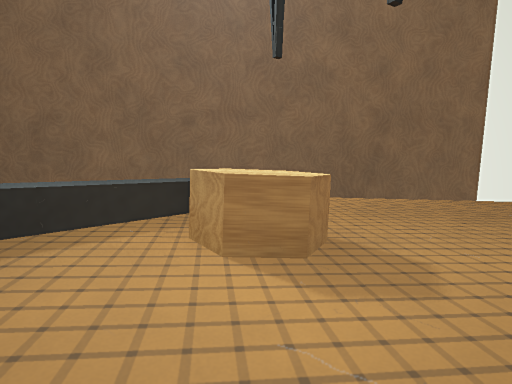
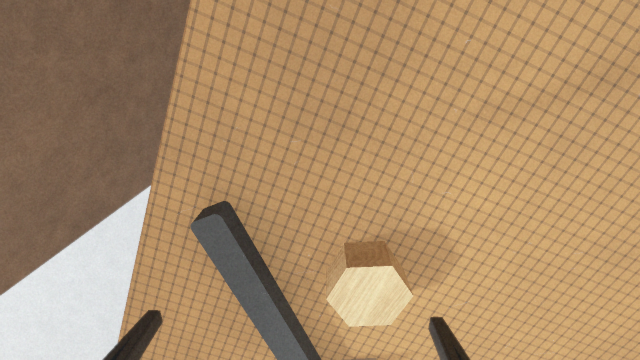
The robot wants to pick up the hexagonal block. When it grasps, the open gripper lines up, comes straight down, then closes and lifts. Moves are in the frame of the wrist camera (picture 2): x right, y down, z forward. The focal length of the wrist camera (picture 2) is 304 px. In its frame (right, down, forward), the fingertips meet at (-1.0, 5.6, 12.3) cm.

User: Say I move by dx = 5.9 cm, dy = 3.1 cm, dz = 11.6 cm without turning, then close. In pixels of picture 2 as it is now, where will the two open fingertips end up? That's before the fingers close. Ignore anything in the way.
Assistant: (312, 289) and (450, 292)

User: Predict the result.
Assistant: It's held firmly, and lifts cleanly.

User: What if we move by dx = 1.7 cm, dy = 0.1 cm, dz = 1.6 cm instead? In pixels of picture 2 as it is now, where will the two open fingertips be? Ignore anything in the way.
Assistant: (216, 303) and (453, 309)

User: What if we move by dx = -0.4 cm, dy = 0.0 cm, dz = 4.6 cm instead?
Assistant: (197, 279) and (392, 283)

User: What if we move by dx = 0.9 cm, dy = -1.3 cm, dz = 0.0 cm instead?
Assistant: (183, 284) and (451, 290)

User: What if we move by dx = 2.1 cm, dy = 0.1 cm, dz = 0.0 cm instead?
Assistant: (213, 318) and (480, 325)
